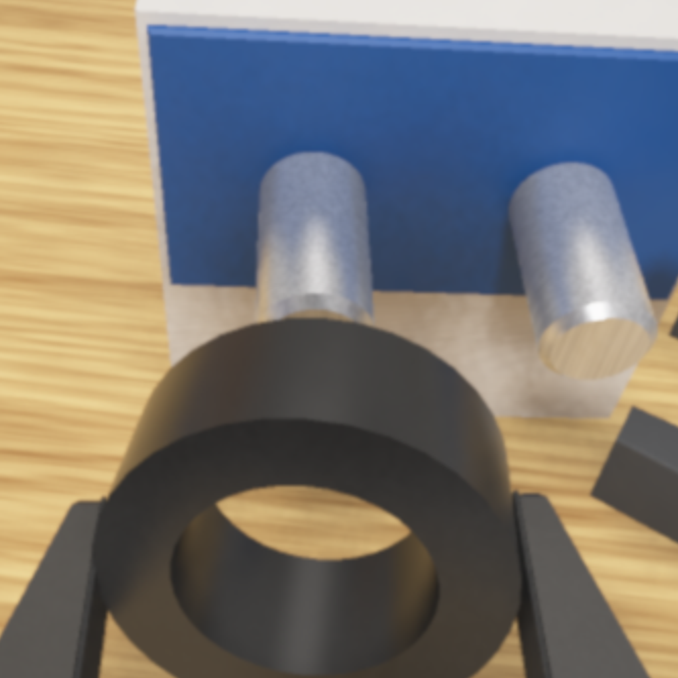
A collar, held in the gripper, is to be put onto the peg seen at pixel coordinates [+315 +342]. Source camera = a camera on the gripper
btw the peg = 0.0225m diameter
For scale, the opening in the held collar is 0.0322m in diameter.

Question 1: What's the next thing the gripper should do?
Tilt the collar's rear end 6.2° right and 17.0° farther from the camera, pivoting on its leading end. Shift the collar 23.5 mm farther from the camera. Then slide it straight on.
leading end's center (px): (319, 475)
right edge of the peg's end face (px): (364, 341)
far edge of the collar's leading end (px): (316, 601)
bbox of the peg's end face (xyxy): [265, 309, 364, 372]
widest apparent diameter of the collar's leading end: 373 px
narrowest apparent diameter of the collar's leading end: 283 px
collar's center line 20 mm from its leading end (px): (304, 585)
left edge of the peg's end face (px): (265, 343)
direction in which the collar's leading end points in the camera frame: [0.08, -0.56, 0.82]
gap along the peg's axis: 43.6 mm
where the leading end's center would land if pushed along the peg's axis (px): (315, 251)
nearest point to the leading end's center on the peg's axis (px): (318, 555)
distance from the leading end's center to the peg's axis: 23.5 mm
